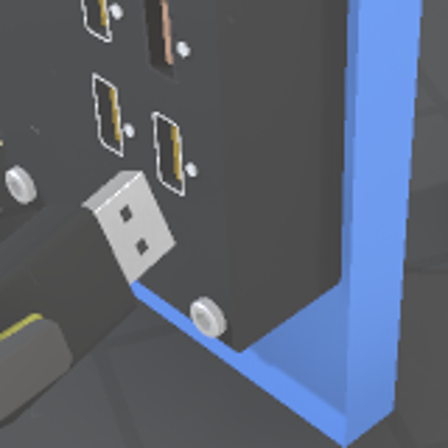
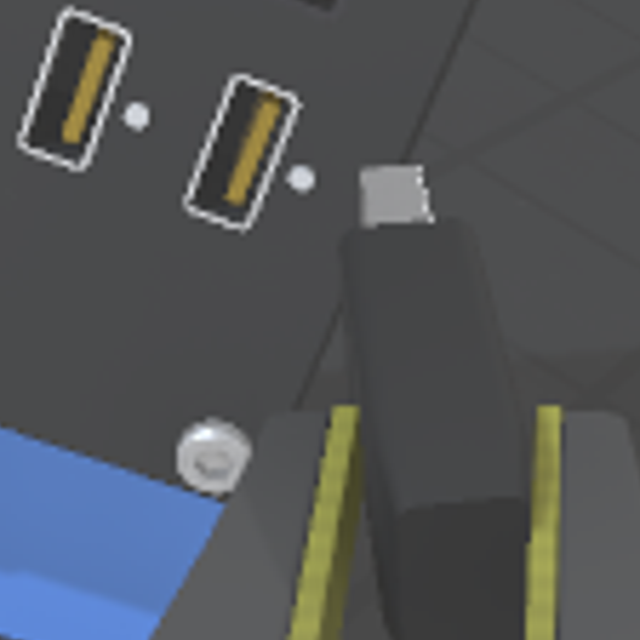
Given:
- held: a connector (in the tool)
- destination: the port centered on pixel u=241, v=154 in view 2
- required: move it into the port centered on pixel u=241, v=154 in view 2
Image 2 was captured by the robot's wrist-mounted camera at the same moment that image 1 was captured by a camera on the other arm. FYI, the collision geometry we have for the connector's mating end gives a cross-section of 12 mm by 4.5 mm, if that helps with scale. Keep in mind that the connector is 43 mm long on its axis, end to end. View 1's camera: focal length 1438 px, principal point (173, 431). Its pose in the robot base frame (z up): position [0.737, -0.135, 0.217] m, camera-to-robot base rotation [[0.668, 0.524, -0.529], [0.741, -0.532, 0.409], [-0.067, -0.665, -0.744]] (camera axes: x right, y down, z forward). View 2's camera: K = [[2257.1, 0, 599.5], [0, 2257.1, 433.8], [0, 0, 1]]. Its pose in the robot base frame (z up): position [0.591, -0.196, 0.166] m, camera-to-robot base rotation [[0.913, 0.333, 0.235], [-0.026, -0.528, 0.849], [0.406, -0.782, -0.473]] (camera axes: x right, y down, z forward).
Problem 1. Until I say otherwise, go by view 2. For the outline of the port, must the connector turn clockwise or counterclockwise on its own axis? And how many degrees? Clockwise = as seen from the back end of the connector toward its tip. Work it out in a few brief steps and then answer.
Across its tip, its midline runs from (364, 235) to (422, 230)
Matched to the port, that would run from (366, 224) to (420, 240)
So it's rolled about 24° counterclockwise
=> 24 deg clockwise

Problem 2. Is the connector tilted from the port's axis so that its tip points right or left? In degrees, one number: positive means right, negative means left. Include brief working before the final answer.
Tip at (393, 232)
30 mm back along its center line: (440, 463)
If it were straight, that would be at (370, 437)
The difference has a component of 74.5 px right
At about 15.03 px/mm, that's 74.5 / 15.03 = 5.0 mm
Its back end leans asin(5.0 / 30) = 10° that way, so its tip points left
=> -10

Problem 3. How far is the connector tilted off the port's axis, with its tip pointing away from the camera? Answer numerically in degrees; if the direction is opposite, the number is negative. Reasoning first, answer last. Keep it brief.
Tip at (393, 232)
30 mm back along its center line: (440, 463)
If it were straight, that would be at (370, 437)
The difference has a component of 16.6 px away from the camera
At about 12.7 px/mm, that's 16.6 / 12.7 = 1.3 mm
Its back end leans asin(1.3 / 30) = 2° that way, so its tip points towards the camera
=> -2

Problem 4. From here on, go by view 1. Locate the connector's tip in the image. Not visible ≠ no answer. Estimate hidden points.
(149, 207)

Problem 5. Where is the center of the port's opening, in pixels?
(169, 154)

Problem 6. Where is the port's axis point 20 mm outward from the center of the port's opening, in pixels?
(66, 216)

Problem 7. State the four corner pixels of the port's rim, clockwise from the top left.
(154, 113), (177, 127), (182, 194), (161, 180)

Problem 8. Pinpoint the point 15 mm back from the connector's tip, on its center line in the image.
(79, 268)

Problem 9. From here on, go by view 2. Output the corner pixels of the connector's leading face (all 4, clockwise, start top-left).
(360, 167), (419, 162), (425, 295), (368, 300)

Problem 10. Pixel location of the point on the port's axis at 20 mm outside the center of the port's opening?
(212, 266)

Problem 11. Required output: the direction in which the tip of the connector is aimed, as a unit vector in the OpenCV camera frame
[-0.18, -0.59, 0.79]

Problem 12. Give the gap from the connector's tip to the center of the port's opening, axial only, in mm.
14.2

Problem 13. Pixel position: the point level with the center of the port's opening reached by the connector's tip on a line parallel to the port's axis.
(402, 154)

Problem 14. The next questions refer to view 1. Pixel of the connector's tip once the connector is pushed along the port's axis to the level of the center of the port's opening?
(223, 161)

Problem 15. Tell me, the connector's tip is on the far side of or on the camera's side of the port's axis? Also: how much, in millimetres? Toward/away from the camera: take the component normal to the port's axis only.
12.3 mm to the camera's side

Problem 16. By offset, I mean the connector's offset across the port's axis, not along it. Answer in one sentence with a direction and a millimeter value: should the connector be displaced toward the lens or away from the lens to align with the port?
It should be displaced 12.3 mm away from the lens.
